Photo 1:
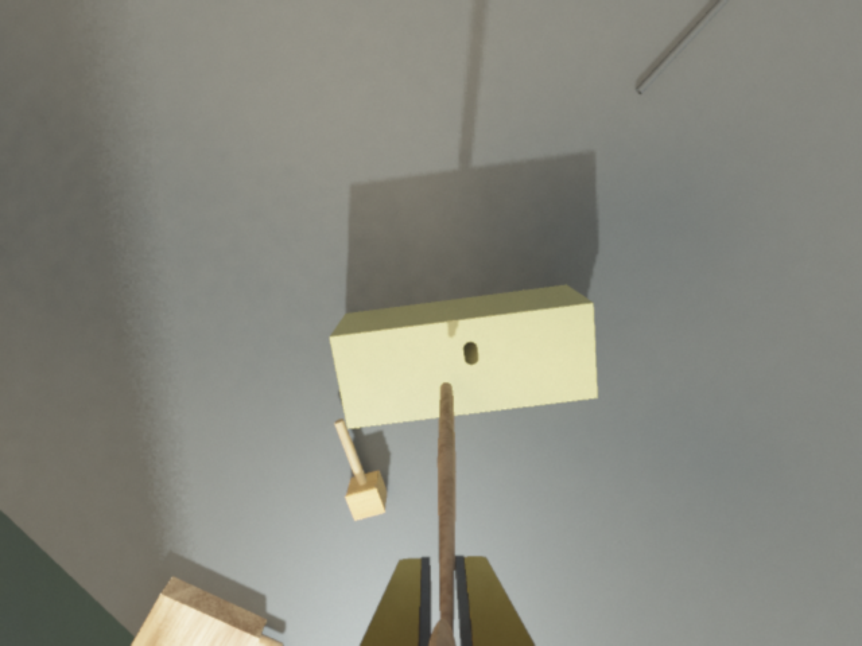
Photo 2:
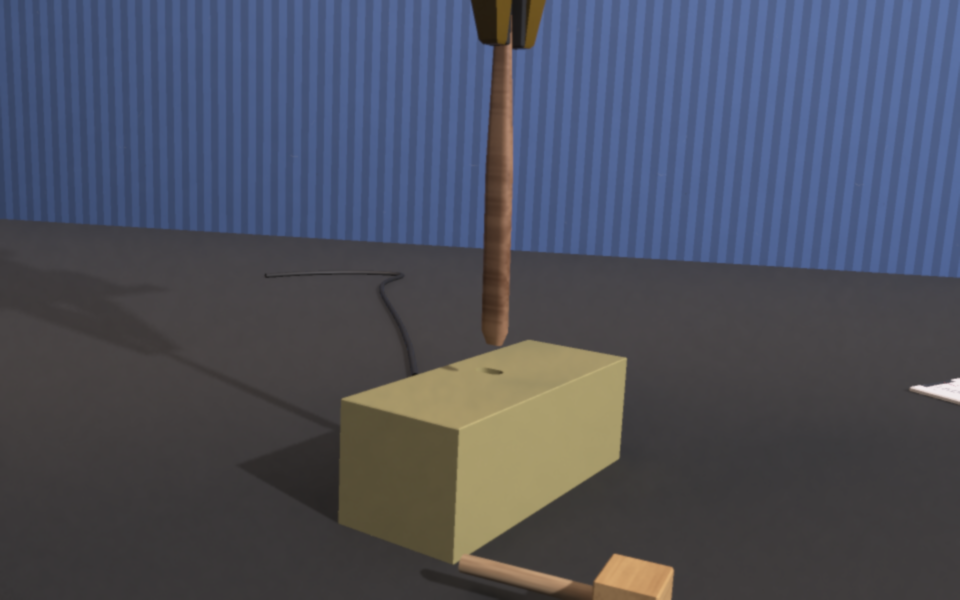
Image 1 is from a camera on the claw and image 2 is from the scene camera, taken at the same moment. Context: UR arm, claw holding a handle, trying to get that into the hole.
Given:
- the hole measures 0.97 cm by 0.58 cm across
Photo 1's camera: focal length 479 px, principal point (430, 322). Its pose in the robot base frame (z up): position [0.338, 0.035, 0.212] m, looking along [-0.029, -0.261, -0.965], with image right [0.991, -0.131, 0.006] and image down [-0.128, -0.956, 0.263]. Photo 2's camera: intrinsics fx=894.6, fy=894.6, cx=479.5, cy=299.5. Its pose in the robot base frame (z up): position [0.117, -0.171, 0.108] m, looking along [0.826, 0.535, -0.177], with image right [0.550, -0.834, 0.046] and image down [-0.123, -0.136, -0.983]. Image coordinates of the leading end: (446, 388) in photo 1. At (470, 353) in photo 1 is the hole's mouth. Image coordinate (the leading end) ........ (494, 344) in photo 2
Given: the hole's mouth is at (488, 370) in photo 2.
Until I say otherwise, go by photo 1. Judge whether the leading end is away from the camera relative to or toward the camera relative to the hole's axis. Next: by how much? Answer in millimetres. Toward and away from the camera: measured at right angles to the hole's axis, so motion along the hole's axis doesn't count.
8 mm away

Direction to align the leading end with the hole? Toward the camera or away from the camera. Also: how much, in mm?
8 mm toward

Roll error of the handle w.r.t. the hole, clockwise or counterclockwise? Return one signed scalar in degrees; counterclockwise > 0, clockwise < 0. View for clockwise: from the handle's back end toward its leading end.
-1

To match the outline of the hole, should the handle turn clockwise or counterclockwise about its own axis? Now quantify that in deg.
1 degree counterclockwise

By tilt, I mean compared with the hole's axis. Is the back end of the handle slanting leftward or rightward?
It slants leftward.

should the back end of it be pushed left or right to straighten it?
right

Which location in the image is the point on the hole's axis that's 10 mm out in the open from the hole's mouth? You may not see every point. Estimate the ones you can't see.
(473, 362)

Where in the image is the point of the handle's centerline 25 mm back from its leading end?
(446, 419)

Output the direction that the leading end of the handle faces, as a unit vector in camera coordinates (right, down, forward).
[0.03, -0.27, 0.96]

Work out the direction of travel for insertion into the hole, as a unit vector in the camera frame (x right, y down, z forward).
[-0.01, -0.26, 0.96]

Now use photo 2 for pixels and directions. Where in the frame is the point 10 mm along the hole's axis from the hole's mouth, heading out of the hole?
(490, 339)

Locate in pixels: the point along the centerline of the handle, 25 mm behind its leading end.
(496, 260)

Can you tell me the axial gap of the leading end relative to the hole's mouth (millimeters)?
12

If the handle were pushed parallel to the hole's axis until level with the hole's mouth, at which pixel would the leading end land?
(492, 382)

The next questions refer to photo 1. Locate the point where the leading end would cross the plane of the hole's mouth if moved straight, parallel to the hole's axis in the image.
(445, 376)

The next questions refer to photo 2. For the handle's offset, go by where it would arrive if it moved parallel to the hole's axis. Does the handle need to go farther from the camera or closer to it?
Farther from the camera, by 14 mm.

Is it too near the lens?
Yes

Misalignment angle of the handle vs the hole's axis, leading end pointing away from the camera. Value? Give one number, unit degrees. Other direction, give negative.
2

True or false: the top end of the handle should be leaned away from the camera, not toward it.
True
